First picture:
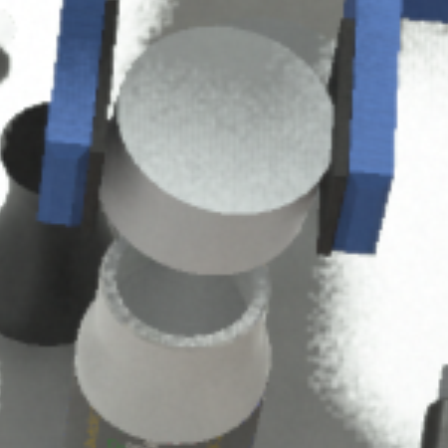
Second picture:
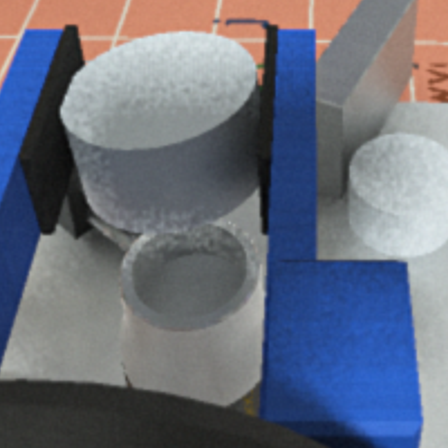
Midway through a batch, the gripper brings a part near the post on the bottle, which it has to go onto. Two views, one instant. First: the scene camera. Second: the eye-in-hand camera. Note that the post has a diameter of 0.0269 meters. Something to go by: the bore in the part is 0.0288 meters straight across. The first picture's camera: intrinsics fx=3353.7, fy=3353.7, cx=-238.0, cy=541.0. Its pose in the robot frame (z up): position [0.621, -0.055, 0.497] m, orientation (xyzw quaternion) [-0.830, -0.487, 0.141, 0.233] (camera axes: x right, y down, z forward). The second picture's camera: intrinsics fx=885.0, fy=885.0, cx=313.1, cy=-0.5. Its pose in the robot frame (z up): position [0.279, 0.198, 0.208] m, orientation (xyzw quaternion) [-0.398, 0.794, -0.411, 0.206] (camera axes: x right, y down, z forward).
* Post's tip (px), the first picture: (185, 279)
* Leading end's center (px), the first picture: (202, 183)
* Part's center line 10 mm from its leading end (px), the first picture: (216, 147)
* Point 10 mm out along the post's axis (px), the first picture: (192, 241)
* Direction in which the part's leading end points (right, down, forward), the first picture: [-0.09, 0.43, 0.90]
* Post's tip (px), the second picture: (189, 267)
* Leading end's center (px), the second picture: (178, 166)
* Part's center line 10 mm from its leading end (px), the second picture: (167, 121)
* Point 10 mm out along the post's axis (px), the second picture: (185, 233)
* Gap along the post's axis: 26 mm
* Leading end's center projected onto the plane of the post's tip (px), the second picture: (190, 263)
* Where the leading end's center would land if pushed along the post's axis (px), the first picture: (185, 285)

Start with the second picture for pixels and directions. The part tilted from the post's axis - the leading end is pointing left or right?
Right

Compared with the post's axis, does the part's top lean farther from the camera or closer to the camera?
Farther

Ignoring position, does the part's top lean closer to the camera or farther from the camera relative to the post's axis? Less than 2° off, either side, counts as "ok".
Farther
